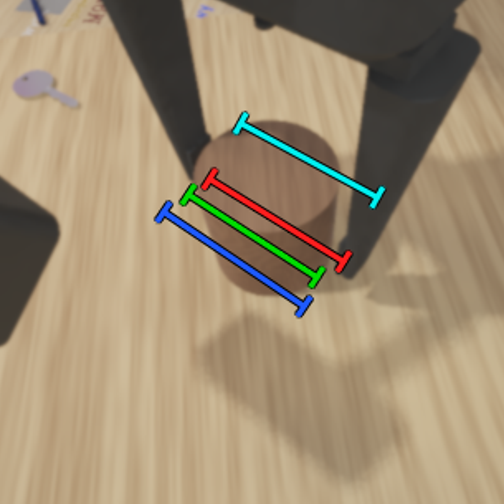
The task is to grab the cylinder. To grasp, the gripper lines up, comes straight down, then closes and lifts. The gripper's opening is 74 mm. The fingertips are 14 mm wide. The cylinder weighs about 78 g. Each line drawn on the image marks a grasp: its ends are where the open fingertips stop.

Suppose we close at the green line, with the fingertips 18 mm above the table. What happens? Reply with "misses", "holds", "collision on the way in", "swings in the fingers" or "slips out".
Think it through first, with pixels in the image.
Open fingertips: [188, 194] and [316, 277]
Way in: clear.
The fingers overlap it by 34 mm from their tips.
Width at the pads: 54 mm
Once gripped, the pads press on it about 10° from head-on.
Weight: about 78 g
Center of mass: [270, 212], 11 mm horizontally from the middle of where it's gripped
The pads can hold that.
Answer: holds
